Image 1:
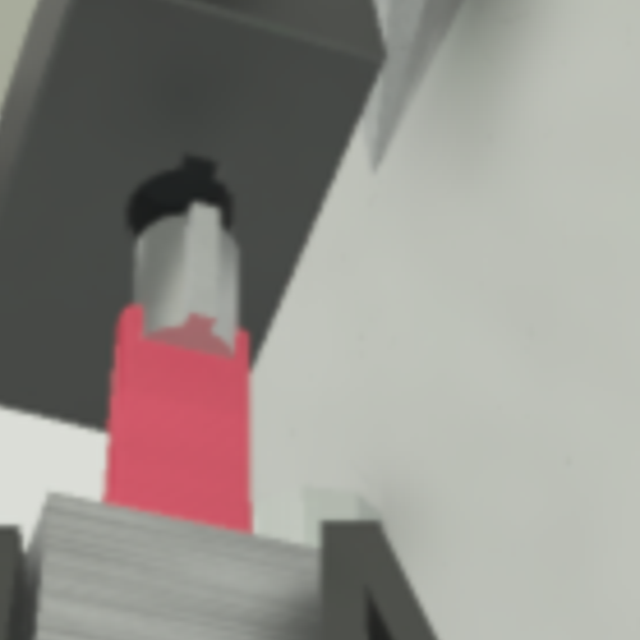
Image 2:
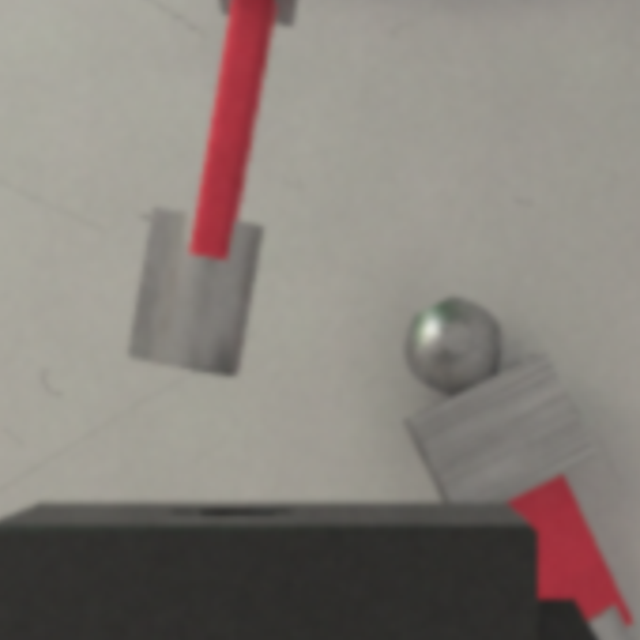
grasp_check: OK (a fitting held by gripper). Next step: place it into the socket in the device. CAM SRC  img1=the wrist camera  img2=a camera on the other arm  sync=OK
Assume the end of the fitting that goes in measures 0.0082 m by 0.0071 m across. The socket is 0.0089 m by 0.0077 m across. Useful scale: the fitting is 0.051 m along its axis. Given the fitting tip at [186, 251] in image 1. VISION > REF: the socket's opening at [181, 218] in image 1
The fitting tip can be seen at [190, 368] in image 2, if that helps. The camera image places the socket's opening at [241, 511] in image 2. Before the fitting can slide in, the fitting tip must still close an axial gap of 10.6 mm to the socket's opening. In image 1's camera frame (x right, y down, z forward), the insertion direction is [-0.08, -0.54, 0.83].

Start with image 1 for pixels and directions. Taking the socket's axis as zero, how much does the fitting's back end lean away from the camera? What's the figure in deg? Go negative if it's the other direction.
+9
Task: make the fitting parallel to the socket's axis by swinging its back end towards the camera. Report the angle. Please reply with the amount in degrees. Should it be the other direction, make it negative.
+9
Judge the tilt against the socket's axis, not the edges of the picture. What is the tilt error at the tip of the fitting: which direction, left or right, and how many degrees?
Right, 4°
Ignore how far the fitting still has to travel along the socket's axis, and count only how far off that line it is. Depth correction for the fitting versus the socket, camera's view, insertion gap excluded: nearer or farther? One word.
farther
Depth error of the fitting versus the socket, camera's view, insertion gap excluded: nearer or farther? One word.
nearer
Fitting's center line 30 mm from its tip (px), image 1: [174, 582]
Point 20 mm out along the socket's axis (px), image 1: [191, 374]
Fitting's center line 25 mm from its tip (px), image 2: [250, 32]
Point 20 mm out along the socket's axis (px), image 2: [241, 241]
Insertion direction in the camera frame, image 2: [0.00, 1.00, 0.02]
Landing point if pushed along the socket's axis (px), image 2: [191, 512]
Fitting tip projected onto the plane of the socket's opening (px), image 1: [181, 173]
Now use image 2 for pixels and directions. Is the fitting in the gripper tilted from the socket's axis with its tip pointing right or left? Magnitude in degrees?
Left, 10 degrees
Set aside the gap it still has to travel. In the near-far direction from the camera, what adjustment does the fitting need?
Move it farther from the camera.
